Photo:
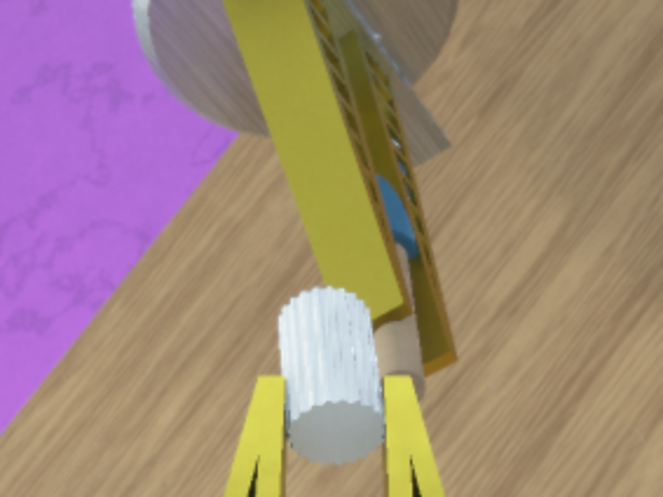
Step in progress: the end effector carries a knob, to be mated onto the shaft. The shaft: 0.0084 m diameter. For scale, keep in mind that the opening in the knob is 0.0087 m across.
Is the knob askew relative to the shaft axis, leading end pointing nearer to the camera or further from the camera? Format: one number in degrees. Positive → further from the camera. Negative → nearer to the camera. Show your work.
If it were straight, the knob would be seen about 34° from end-on
It's seen about 44° from end-on
Its back end leans 44 - 34 = 10° further from the camera, so its leading end points nearer to the camera
So: -10
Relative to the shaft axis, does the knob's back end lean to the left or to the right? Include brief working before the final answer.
Leading end at (324, 320)
20 mm back along its center line: (335, 417)
If it were straight, that would be at (325, 399)
The difference has a component of 8.2 px to the right
At about 7.07 px/mm, that's 8.2 / 7.07 = 1.2 mm
Its back end leans asin(1.2 / 20) = 3° that way, so its leading end points to the left
So: Right
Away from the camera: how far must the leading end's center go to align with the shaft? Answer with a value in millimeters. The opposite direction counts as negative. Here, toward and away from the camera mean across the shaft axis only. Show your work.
Leading end at (324, 320), shaft at (400, 390)
Gap along the axis ≈ 1.5 mm
Pushed straight on, it lands at (324, 315)
Its miss has a component of 79.6 px nearer to the camera
Scale that way ≈ 5.05 px/mm
Offset = 79.6 / 5.05 = 15.8 mm
So: +15.8
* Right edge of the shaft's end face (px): (425, 388)
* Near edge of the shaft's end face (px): (399, 370)
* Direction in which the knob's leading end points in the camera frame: [-0.11, -0.70, 0.71]
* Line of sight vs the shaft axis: 38°
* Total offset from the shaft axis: 19.5 mm
